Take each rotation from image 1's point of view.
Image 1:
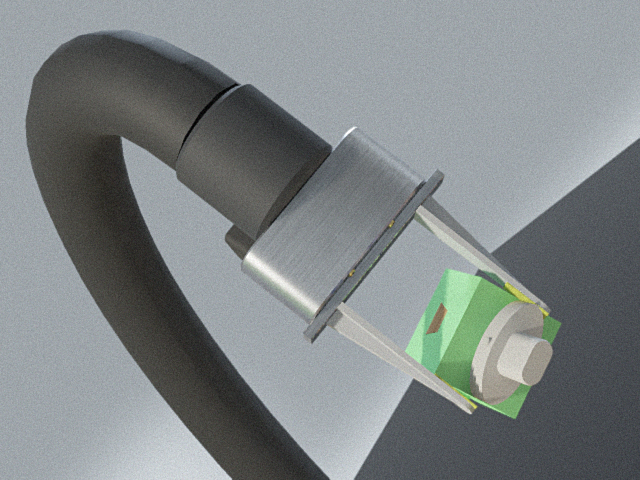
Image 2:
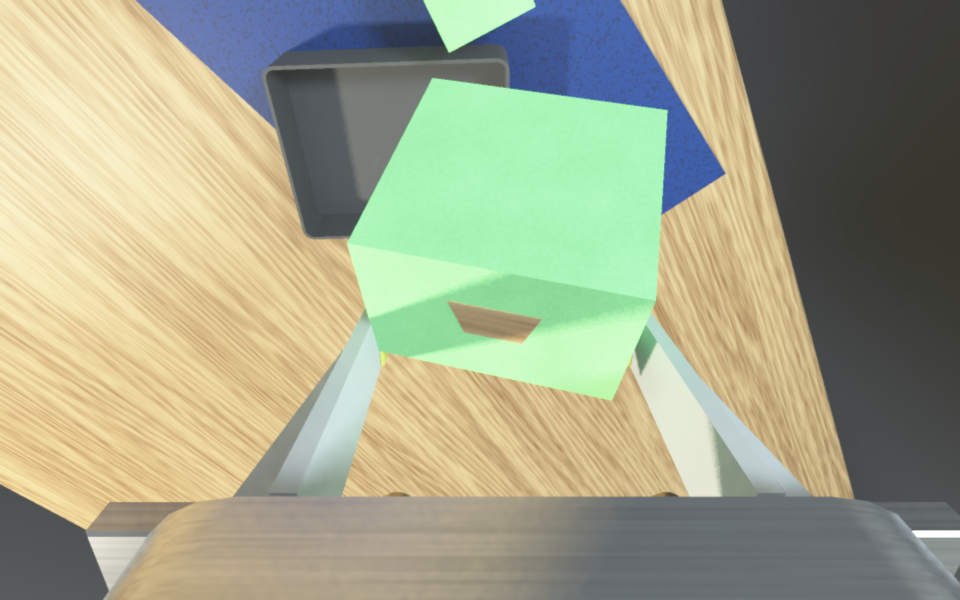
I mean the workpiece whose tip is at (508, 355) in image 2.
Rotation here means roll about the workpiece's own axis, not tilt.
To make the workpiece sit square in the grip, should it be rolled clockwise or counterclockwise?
clockwise

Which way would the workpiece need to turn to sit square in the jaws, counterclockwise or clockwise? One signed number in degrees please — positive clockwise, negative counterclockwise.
14
